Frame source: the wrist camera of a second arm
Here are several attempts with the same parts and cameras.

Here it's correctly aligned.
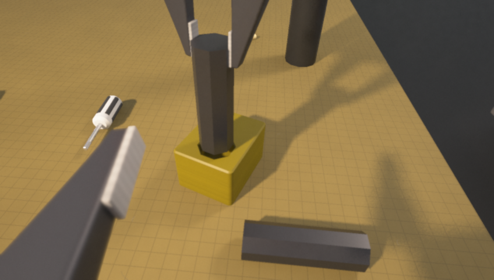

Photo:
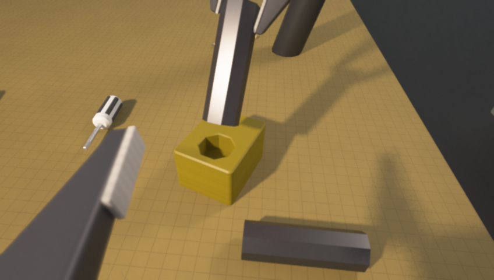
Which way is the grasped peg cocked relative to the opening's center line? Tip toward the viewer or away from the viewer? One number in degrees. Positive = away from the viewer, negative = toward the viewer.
-31.5
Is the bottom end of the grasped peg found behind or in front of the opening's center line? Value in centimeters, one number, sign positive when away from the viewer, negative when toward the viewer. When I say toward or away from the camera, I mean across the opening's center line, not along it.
-0.5
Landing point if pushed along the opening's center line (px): [221, 149]
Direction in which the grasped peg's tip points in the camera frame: [-0.19, 0.97, 0.15]

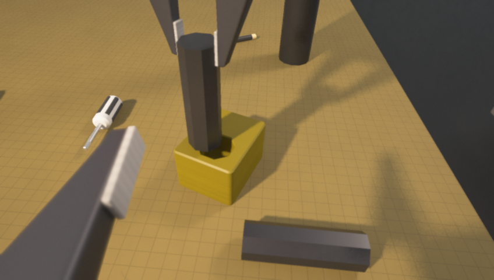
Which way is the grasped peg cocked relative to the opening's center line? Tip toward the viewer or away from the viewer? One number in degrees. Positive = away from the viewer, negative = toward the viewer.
0.0
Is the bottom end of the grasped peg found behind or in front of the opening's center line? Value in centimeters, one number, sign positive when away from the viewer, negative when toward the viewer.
+0.6
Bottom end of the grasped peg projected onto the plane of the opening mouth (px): [205, 141]
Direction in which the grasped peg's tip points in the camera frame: [-0.03, 0.75, 0.66]

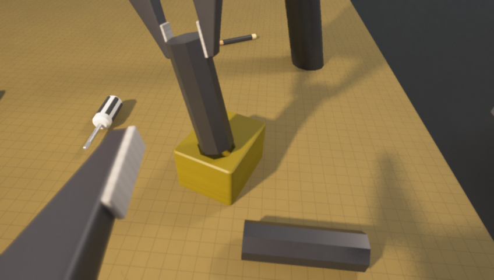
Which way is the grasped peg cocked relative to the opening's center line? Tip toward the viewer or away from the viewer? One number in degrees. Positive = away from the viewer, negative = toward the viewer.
-9.6
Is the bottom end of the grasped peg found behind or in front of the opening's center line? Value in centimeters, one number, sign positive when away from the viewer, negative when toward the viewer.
-0.4
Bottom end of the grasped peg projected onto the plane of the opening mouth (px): [217, 148]
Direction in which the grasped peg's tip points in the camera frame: [0.19, 0.82, 0.54]

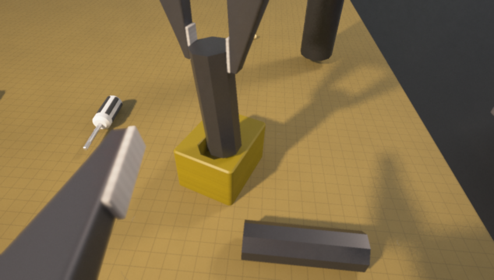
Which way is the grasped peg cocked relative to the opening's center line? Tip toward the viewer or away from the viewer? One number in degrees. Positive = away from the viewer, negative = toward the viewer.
+0.5
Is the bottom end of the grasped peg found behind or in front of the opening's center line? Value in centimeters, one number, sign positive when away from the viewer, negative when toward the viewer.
-0.4
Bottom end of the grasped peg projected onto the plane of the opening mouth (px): [224, 148]
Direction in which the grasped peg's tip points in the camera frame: [0.06, 0.74, 0.67]

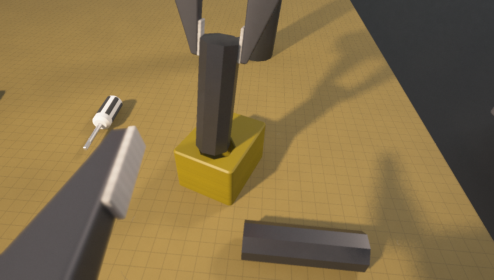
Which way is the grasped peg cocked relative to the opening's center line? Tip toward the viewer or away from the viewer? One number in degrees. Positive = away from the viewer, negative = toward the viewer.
-6.3
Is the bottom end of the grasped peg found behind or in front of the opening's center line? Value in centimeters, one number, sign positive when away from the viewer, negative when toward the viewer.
-0.1
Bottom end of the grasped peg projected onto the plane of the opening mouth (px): [213, 146]
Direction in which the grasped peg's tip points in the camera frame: [-0.12, 0.82, 0.56]

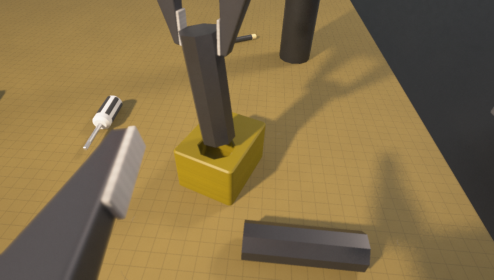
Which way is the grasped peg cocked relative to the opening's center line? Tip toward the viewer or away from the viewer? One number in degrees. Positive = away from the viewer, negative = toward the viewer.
-5.4
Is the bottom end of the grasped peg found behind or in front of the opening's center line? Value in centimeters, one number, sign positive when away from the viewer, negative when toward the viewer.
+0.3
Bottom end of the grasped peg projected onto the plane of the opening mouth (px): [218, 143]
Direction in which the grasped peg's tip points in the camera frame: [0.09, 0.80, 0.60]

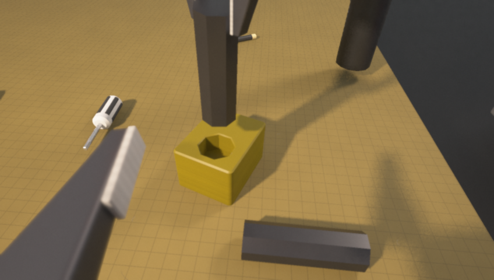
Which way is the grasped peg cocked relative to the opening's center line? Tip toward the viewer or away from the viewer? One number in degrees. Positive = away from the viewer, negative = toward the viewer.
+6.7
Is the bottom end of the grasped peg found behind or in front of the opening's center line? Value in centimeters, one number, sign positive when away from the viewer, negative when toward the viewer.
+0.7
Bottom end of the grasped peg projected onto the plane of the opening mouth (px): [219, 140]
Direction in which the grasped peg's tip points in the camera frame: [-0.04, 0.67, 0.75]
